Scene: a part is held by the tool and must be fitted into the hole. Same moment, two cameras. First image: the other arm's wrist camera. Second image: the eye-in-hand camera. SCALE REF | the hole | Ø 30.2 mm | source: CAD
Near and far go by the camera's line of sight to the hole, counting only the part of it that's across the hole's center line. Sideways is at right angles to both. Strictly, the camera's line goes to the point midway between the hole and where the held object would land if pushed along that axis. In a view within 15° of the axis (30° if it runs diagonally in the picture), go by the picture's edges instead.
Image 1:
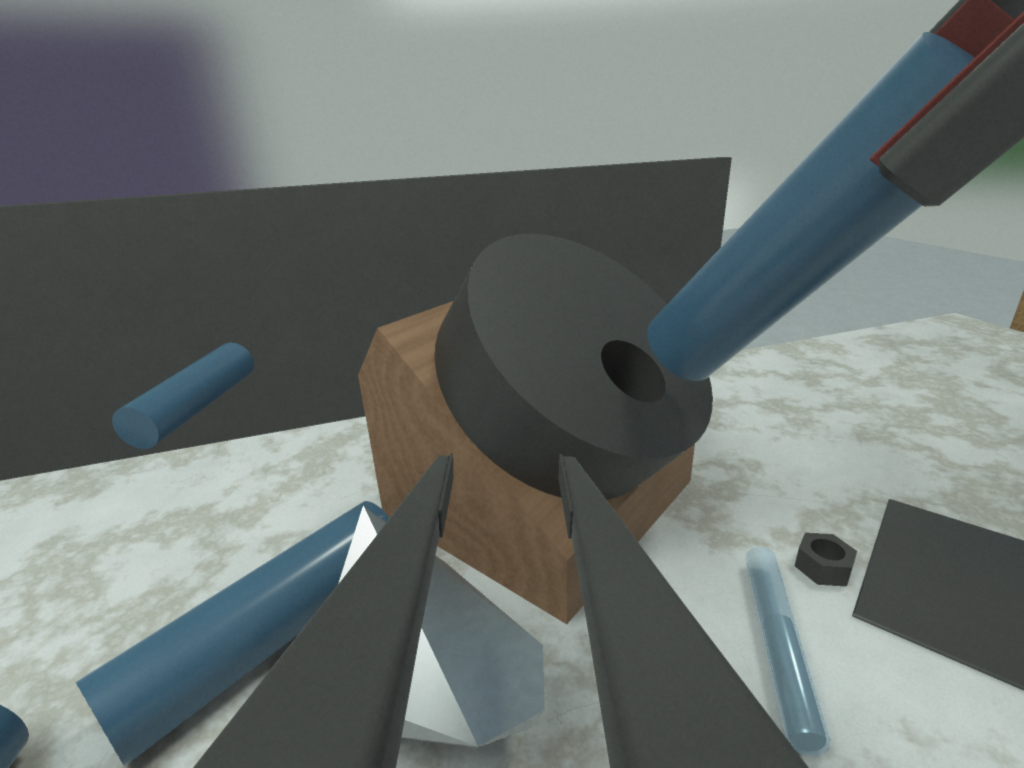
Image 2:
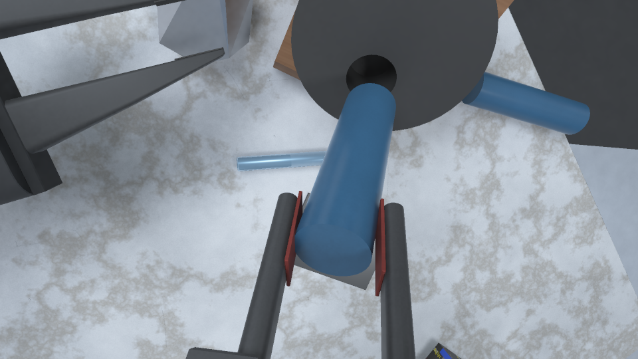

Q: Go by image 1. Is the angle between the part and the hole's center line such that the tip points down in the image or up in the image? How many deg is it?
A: 0°
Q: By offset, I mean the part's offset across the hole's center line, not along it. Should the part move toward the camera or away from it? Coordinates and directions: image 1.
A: toward
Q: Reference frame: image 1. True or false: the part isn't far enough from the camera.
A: False
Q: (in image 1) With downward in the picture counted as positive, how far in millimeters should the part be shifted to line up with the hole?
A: -6.2 mm
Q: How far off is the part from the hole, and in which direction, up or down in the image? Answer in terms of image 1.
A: 6.2 mm down
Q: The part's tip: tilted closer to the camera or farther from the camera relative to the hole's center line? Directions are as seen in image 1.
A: Farther
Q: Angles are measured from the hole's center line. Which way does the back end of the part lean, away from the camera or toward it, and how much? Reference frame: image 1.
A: Toward the camera, 8 degrees.
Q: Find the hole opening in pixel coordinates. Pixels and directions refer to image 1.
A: (633, 370)
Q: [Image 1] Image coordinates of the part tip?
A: (681, 347)
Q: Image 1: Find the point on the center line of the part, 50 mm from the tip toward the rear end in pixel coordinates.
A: (783, 252)
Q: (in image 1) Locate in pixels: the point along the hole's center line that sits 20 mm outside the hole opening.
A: (666, 338)
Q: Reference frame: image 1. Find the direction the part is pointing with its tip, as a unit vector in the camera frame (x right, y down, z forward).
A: [-0.36, 0.50, 0.79]
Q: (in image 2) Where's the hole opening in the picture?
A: (371, 78)
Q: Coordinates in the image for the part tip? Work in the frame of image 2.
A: (370, 106)
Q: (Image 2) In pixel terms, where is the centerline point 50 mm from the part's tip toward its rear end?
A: (356, 159)
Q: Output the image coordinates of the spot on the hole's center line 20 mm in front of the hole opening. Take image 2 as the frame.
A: (370, 96)
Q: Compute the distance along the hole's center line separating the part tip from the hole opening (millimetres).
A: 20.1 mm
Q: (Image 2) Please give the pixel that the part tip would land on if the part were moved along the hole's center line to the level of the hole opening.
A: (370, 89)
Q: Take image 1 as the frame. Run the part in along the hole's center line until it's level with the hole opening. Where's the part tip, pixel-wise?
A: (648, 378)
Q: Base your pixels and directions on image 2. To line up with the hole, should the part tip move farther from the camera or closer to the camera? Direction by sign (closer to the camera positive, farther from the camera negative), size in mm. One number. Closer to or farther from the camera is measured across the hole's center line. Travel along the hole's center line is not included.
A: +6.7
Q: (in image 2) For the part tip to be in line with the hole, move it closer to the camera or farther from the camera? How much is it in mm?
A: Closer, 6.7 mm
